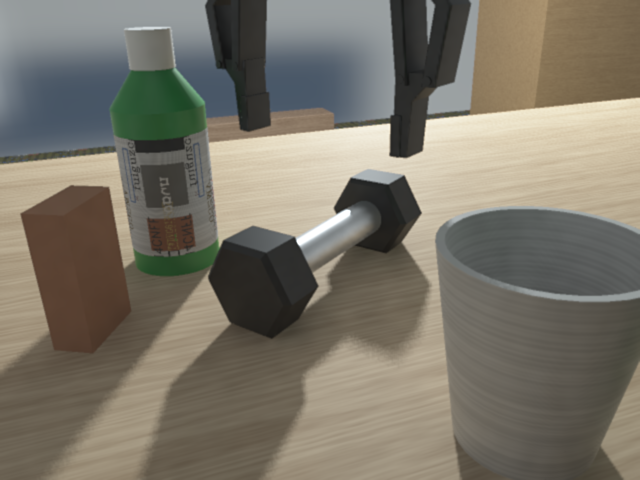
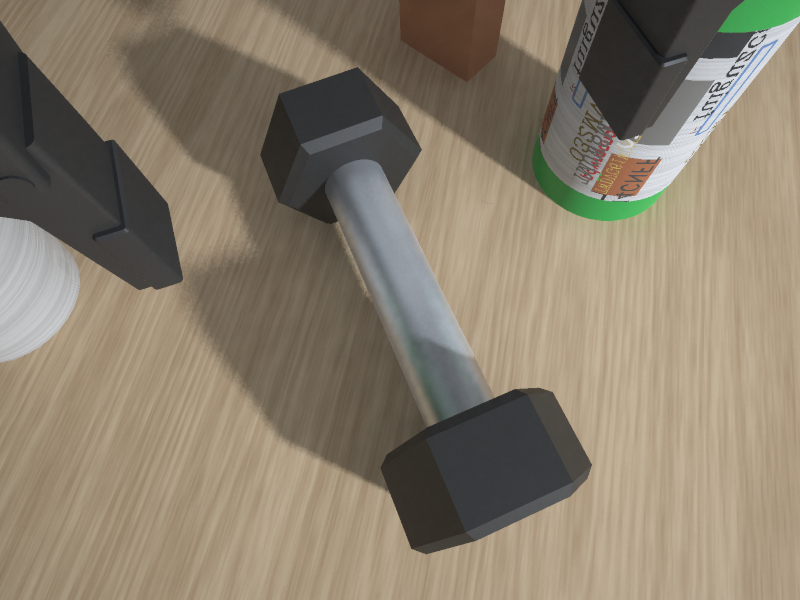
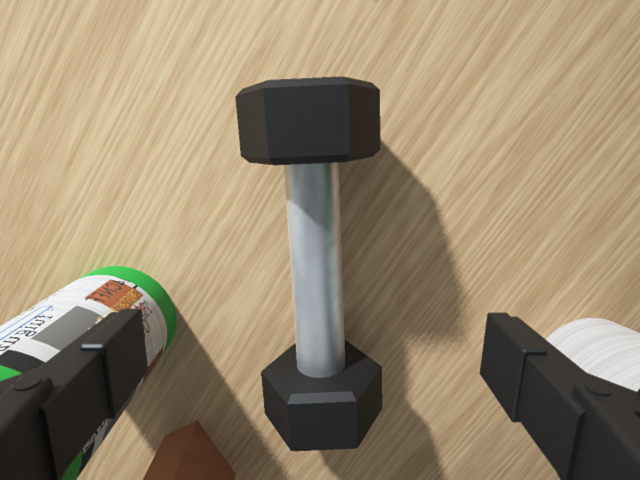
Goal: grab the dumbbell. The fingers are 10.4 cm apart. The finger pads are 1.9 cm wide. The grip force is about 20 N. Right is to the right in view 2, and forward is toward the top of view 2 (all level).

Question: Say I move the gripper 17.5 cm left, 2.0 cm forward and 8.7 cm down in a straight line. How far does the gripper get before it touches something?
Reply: About 7.2 cm
